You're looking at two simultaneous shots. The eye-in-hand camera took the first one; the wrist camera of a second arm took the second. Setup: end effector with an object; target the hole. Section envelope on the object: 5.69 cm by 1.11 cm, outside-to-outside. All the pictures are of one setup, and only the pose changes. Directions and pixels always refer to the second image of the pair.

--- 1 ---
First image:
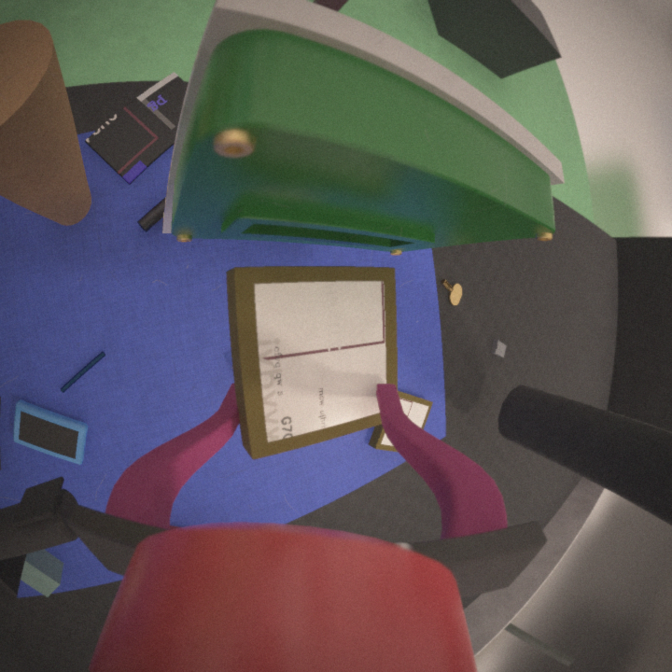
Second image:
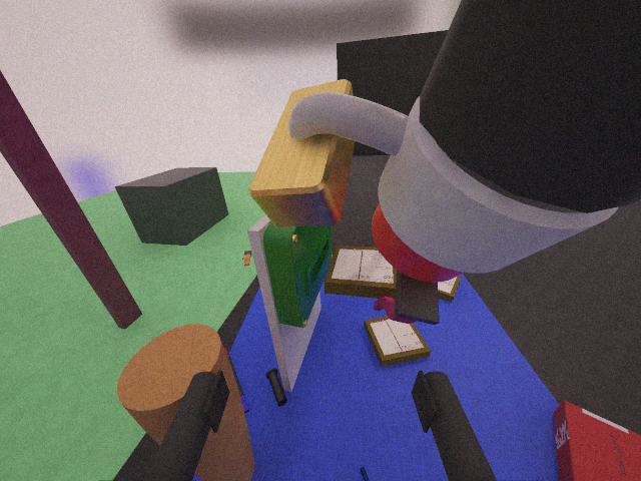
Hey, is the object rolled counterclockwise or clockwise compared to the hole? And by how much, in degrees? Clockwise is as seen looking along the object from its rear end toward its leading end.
0°
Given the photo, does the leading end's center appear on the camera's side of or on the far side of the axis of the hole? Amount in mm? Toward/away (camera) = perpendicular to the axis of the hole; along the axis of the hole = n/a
Camera's side, 4 mm
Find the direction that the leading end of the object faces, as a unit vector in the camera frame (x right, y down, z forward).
[-0.97, -0.04, 0.23]

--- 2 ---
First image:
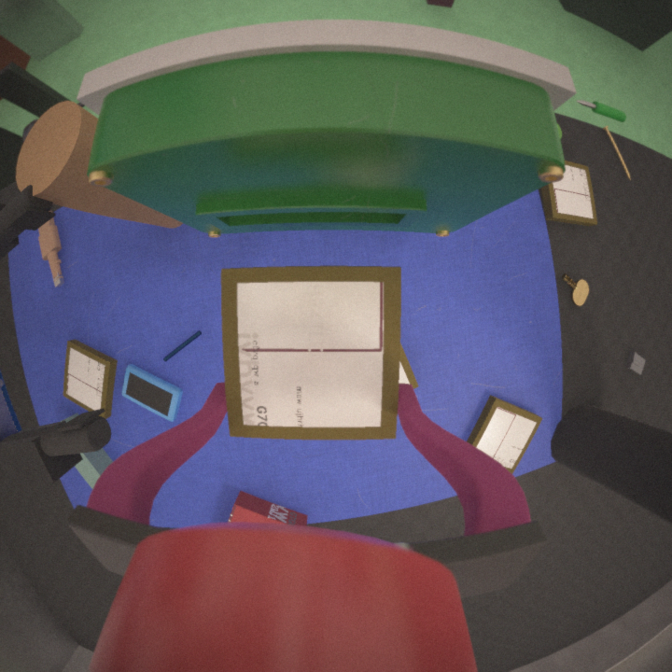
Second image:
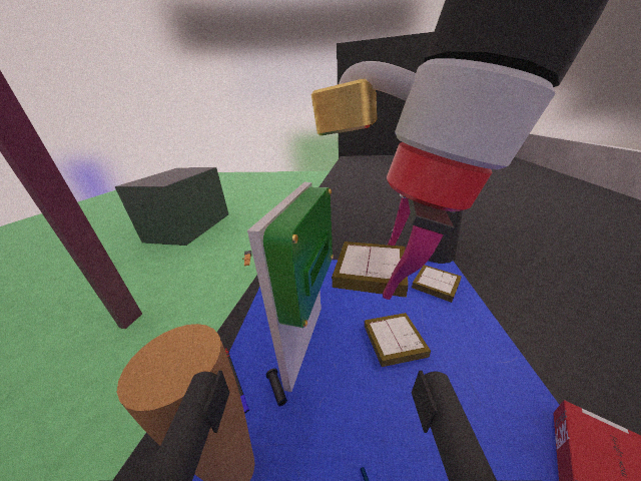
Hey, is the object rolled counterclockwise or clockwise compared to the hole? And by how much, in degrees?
0°
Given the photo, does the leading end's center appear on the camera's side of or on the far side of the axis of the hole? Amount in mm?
0 mm
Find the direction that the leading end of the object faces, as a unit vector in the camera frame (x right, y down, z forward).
[-0.96, -0.08, 0.25]

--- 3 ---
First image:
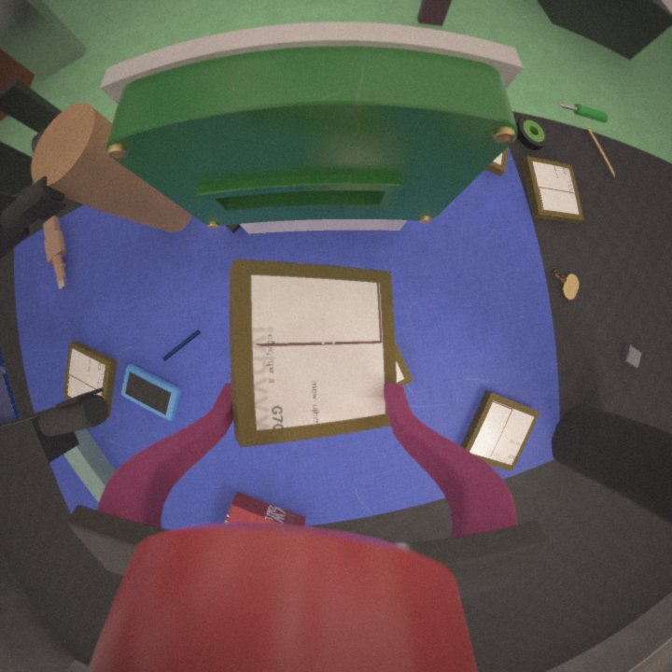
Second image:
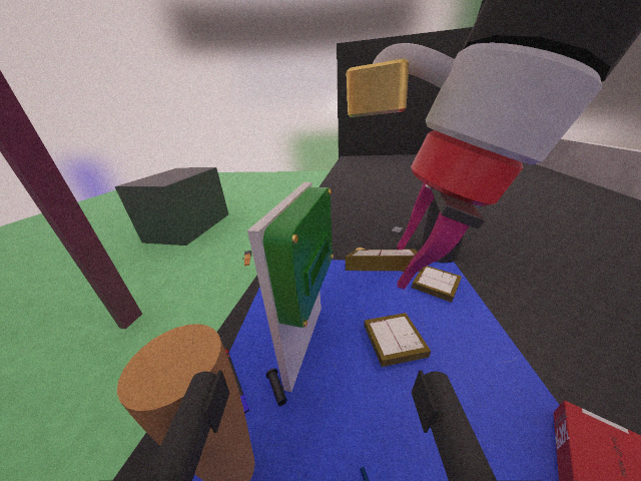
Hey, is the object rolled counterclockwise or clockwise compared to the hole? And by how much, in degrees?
Clockwise, 26°
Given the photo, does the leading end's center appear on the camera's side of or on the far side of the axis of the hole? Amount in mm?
Far side, 3 mm
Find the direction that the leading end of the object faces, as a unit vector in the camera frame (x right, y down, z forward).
[-0.96, 0.02, 0.28]

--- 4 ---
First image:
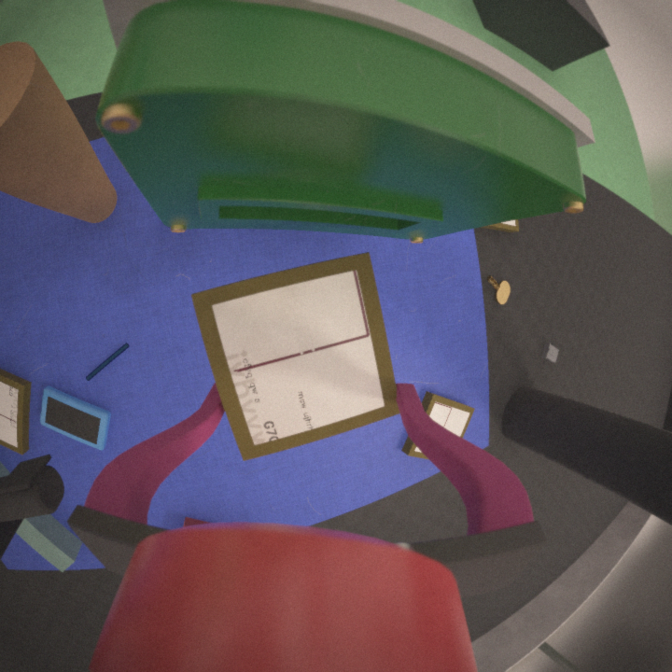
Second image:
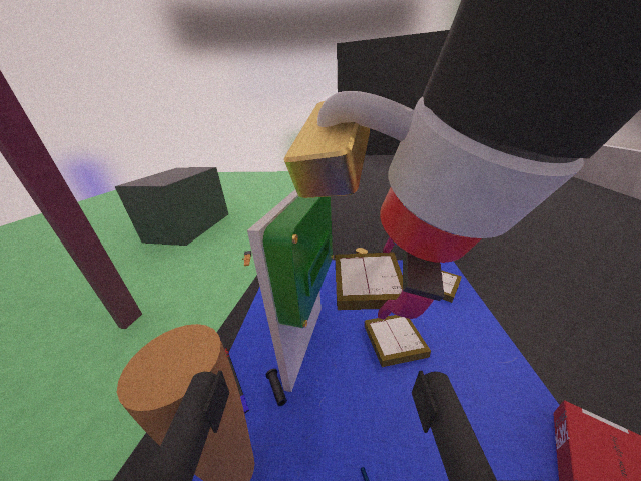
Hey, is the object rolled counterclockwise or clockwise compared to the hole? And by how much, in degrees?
Counterclockwise, 7°
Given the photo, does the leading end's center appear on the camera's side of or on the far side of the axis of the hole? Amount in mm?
Camera's side, 1 mm
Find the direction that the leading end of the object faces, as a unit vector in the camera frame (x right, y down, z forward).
[-1.00, 0.04, 0.06]

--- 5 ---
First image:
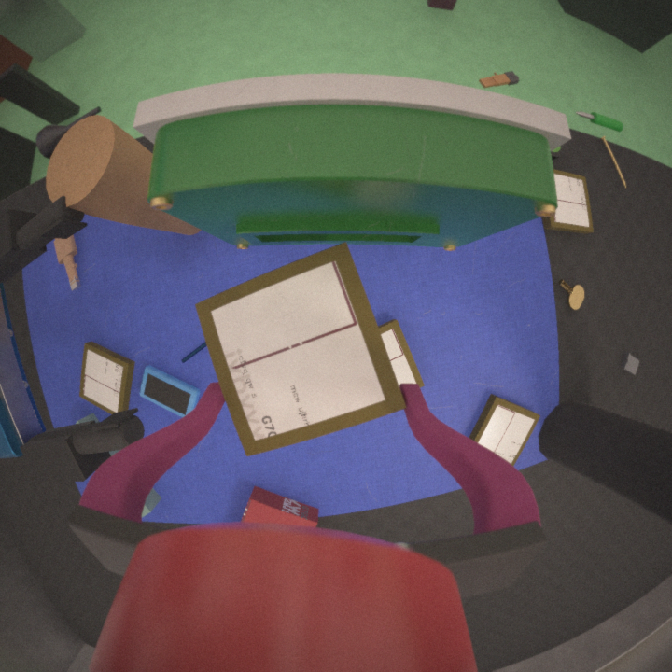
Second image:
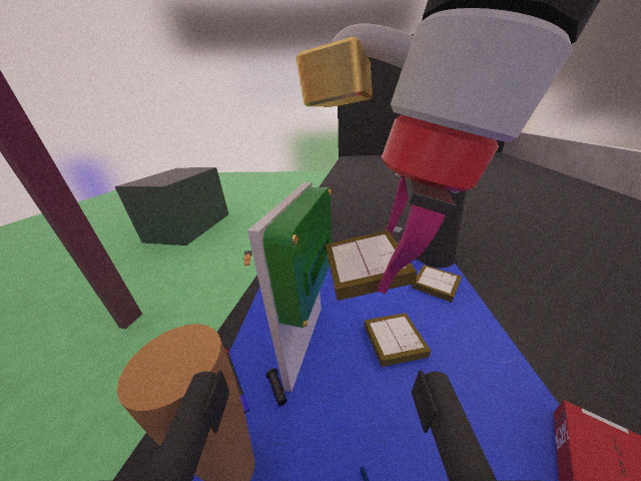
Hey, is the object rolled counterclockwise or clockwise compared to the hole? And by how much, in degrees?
Counterclockwise, 5°
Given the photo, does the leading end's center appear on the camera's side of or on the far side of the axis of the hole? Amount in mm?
Camera's side, 24 mm
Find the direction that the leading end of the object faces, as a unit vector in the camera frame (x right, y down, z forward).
[-0.97, 0.23, 0.03]
